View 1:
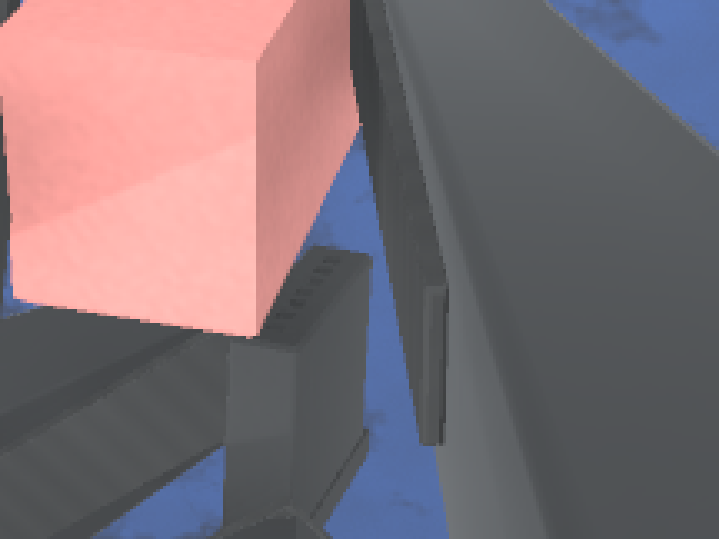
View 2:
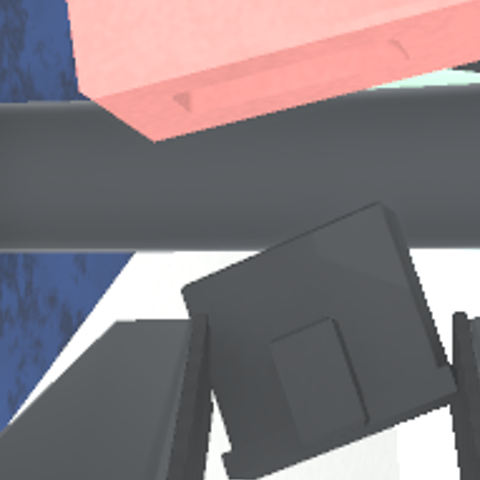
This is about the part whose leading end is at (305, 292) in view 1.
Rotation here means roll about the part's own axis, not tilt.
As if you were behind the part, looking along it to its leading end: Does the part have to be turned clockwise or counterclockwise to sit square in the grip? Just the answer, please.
clockwise

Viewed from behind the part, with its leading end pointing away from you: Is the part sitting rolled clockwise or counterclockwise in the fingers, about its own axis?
counterclockwise

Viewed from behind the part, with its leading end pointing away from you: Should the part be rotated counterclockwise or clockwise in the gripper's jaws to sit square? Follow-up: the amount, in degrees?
clockwise, 20°

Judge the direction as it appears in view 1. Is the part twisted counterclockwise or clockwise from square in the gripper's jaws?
clockwise
